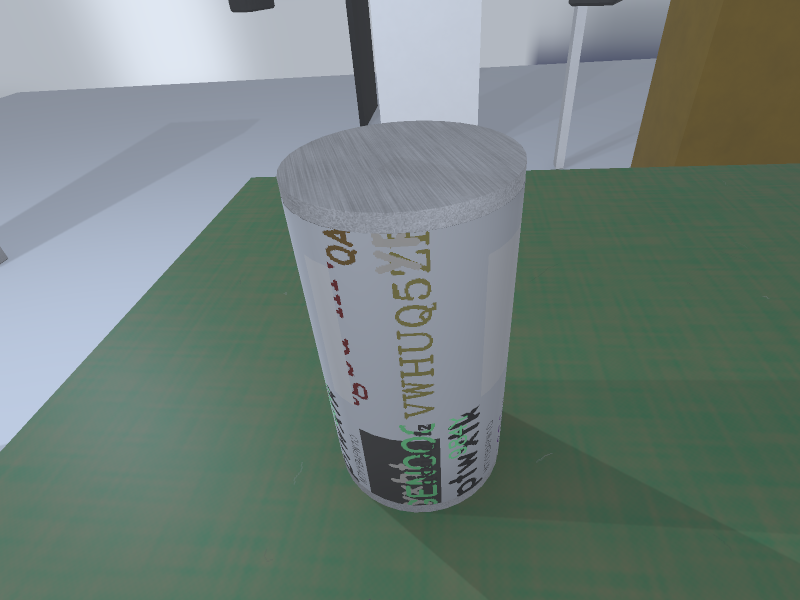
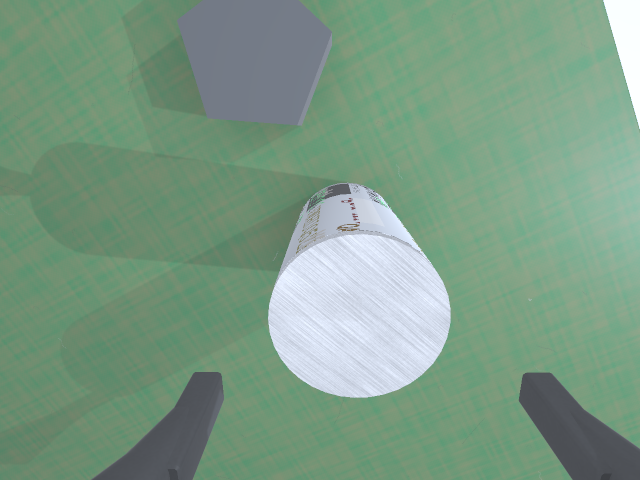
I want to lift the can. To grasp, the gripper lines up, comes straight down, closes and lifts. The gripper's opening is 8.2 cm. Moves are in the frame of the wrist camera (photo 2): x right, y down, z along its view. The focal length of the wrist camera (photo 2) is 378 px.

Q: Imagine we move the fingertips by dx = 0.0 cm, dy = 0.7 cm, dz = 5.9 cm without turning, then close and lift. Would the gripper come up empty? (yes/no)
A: yes

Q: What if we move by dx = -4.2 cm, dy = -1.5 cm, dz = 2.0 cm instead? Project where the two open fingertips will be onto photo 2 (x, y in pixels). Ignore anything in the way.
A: [113, 316] and [359, 316]

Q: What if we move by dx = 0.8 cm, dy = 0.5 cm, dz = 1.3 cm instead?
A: [258, 387] and [523, 388]

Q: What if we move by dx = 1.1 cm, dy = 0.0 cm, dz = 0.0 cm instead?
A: [263, 386] and [561, 387]

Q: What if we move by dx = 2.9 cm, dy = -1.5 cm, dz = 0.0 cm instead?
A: [326, 332] and [625, 332]

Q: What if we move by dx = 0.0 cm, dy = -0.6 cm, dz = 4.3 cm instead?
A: [251, 329] and [461, 328]

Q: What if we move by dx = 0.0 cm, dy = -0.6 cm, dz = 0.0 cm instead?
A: [223, 365] and [519, 365]

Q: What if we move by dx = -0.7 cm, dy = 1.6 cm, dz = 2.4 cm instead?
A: [220, 403] and [460, 405]
